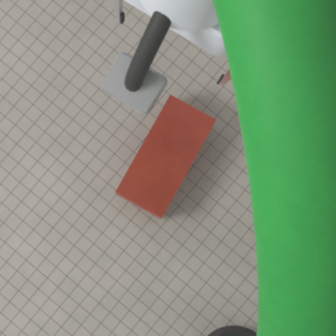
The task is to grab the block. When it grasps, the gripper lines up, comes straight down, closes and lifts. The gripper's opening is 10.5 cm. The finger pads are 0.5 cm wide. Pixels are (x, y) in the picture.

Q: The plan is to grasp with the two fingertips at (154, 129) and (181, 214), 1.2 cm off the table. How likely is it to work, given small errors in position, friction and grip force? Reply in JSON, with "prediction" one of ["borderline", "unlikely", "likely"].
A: {"prediction": "unlikely"}
